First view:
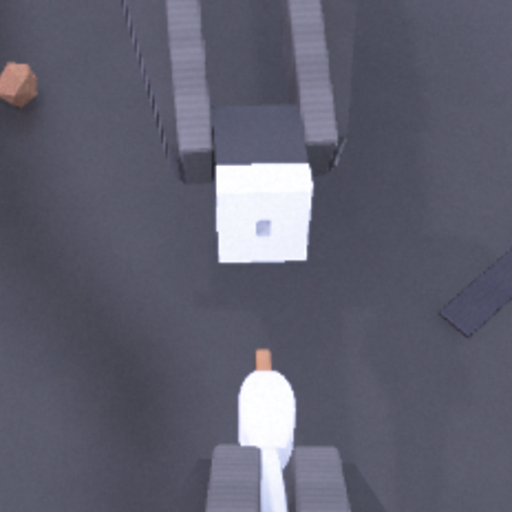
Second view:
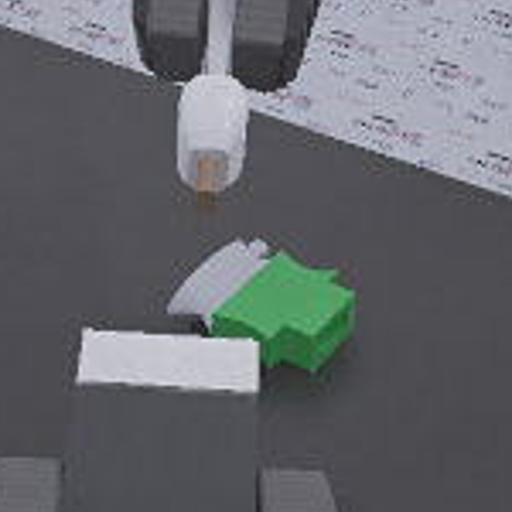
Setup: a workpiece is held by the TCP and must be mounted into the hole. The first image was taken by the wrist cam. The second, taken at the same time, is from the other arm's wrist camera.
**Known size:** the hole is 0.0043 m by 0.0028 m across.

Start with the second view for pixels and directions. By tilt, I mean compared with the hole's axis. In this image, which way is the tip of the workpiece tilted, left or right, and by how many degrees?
Left, 2 degrees
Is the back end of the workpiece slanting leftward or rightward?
It slants rightward.
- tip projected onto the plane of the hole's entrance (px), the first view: x=250, y=228
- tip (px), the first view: x=262, y=356
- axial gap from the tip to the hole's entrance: 28.5 mm
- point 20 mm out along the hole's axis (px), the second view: x=179, y=254
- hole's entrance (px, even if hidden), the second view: x=168, y=394
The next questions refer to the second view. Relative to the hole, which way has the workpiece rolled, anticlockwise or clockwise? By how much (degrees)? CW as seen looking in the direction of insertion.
Can't tell exactly from this view: somewhere between 27 degrees clockwise and 5 degrees anticlockwise. A closer look or another angle would help.
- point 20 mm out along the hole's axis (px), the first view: x=273, y=315
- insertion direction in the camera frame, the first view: [-0.10, -0.80, 0.59]
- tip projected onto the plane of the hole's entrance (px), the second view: x=193, y=394
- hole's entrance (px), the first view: x=264, y=228
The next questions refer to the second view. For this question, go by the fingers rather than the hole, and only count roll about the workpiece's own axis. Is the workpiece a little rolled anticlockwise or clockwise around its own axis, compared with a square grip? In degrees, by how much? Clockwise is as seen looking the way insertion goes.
Can't tell exactly from this view: probably between 10 degrees clockwise and 21 degrees anticlockwise. I'd look again from closer, or from another side.
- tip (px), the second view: x=204, y=202
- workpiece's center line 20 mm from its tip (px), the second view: x=215, y=90
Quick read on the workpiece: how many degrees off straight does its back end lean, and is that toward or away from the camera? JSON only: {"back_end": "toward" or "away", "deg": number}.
{"back_end": "toward", "deg": 3}
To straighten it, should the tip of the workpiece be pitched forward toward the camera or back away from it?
The tip should be pitched forward toward the camera.
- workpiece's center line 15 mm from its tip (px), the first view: x=267, y=436
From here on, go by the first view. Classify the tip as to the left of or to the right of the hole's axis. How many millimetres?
2.4 mm left
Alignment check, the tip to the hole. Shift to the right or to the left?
right
